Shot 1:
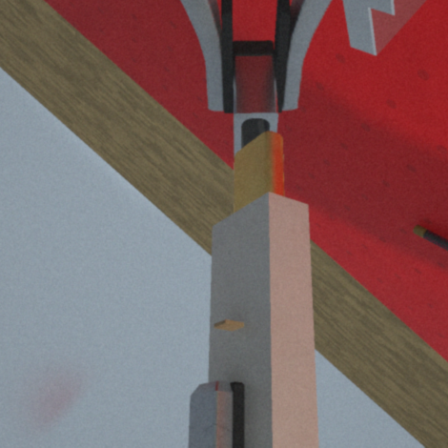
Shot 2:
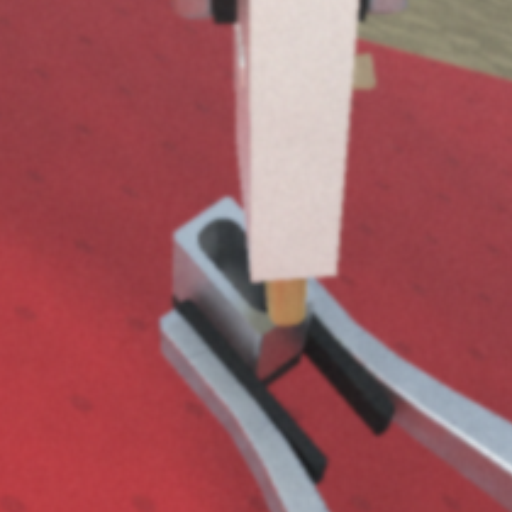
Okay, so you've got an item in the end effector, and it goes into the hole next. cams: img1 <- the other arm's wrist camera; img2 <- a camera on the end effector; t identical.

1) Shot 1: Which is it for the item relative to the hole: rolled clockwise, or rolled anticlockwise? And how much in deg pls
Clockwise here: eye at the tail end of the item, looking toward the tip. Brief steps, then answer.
Across its tip, its midline runs from [249, 142] to [266, 149]
Matched to the hole, that would run from [247, 145] to [268, 146]
So it's rolled about 34° clockwise
So: 34° clockwise

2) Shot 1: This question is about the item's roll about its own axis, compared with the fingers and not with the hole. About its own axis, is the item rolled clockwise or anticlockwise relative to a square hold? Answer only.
Anticlockwise

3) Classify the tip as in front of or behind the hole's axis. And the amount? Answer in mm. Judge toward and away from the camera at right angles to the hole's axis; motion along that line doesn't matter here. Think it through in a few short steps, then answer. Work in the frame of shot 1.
Shot 1: tip at [257, 146], hole at [255, 140]
Shot 2: tip at [283, 281], hole at [244, 264]
Let g be the gap along the axis, d the offset away from shot 1's camera, and s the offset to the right in shot 1
s ≈ 0.6 mm
In shot 1 it looks 1.3 mm out along the axis: 0.78 g + 0.63 d = 1.3
In shot 2 it looks 5.2 mm across the axis (right is positive): -0.75 d - 0.66 s = 5.2
Solving: g = 7.7 mm, d = -7.5 mm
So: 7.5 mm in front

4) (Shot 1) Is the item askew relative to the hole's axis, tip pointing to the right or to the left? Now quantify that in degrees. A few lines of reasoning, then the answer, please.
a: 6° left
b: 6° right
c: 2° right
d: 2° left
Tip at [257, 146]
50 mm back along its center line: [259, 376]
If it were straight, that would be at [267, 368]
The difference has a component of 8.8 px to the left
At about 5.49 px/mm, that's 8.8 / 5.49 = 1.6 mm
Its tail end leans asin(1.6 / 50) = 2° that way, so its tip points to the right
So: c

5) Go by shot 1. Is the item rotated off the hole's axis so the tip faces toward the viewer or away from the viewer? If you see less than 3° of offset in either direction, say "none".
Toward

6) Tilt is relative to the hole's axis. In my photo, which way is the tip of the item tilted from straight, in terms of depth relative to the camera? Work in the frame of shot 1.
Toward the camera

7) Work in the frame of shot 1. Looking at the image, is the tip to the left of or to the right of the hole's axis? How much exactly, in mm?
0.6 mm right
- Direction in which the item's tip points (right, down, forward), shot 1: [0.00, -0.91, 0.41]
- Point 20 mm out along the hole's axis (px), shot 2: [252, 194]
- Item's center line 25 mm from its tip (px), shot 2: [286, 167]
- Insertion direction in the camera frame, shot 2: [-0.07, 0.40, 0.91]
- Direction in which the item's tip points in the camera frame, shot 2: [0.00, 0.50, 0.87]
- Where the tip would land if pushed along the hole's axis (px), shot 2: [278, 305]
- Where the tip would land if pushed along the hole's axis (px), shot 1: [256, 119]

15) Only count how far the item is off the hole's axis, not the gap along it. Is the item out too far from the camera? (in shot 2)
No

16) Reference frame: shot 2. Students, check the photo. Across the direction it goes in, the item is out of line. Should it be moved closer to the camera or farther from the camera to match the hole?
Farther
